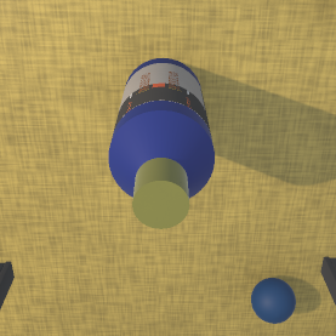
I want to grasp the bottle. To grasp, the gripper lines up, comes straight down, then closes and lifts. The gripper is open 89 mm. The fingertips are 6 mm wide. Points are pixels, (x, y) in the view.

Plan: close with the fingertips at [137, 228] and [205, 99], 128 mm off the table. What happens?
It's held firmly, and lifts cleanly.
